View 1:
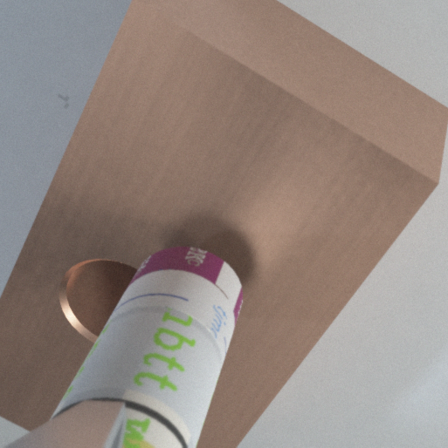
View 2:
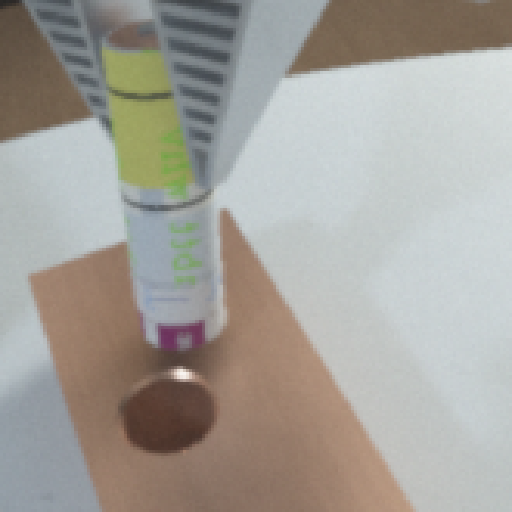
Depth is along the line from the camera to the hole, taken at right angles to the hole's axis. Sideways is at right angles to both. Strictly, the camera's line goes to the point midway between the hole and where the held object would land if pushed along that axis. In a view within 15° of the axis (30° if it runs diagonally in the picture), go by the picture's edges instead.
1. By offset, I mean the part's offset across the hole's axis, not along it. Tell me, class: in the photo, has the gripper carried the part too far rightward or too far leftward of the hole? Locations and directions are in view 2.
It has carried it too far rightward.

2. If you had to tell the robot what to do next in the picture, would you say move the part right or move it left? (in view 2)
I'd say move it left.

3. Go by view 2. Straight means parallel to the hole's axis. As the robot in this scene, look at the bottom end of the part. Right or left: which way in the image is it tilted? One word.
left

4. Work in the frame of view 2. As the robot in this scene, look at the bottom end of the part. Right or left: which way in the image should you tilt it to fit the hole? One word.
right

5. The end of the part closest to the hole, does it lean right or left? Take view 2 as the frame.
It leans left.

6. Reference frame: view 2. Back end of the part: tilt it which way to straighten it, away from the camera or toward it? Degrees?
Toward the camera, 6.0°

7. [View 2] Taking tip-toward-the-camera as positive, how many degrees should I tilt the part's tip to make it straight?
-6.0 degrees

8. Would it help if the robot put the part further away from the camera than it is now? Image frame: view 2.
No
